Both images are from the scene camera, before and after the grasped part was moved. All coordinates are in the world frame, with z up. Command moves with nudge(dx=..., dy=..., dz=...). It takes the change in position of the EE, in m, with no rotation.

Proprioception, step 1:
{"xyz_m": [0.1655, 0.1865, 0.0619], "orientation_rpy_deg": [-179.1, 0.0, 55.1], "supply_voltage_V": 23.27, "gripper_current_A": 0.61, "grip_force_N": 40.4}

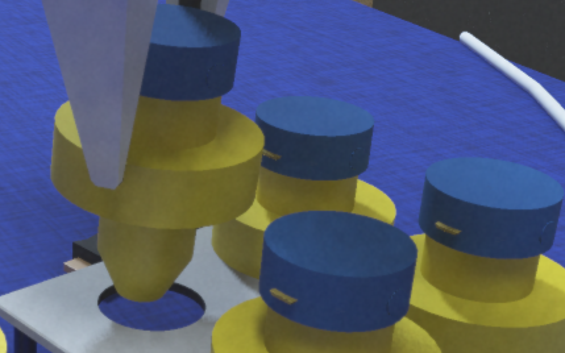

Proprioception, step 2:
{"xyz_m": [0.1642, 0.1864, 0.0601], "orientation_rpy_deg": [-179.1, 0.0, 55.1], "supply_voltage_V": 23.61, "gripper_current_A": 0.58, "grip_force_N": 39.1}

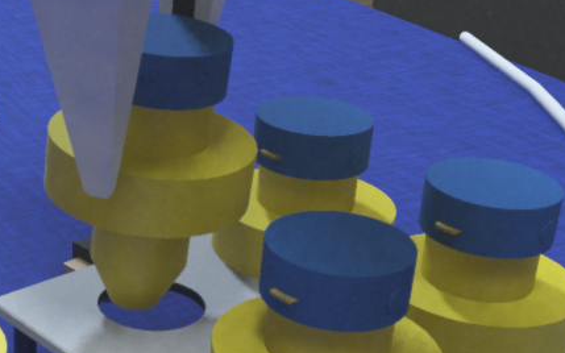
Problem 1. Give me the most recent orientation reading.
[-179.1, 0.0, 55.1]

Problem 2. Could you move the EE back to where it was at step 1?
nudge(dx=0.0013, dy=0.0001, dz=0.0018)
